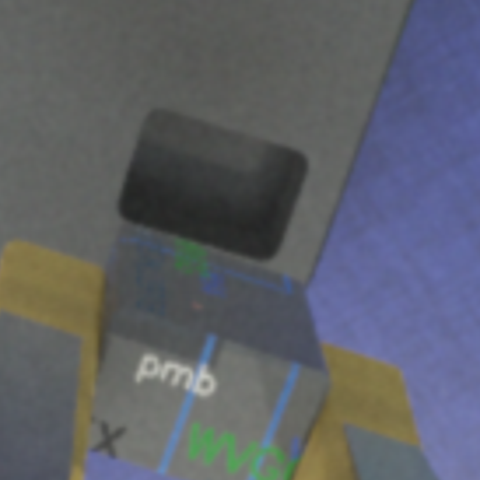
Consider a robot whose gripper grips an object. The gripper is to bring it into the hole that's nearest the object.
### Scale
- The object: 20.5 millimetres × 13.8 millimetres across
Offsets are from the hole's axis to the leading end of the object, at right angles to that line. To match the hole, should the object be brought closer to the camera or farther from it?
Farther

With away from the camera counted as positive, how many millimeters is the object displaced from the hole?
-3.4 mm

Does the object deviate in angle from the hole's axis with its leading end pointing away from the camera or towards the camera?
away
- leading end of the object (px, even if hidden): [192, 310]
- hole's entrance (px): [212, 186]
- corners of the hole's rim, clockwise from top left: [148, 103], [313, 155], [274, 266], [112, 217]
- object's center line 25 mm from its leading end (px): [198, 393]
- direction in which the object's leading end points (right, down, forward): [-0.02, -0.30, 0.95]
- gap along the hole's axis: 57.4 mm
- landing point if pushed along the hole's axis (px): [187, 163]
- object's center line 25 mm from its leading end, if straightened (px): [196, 404]
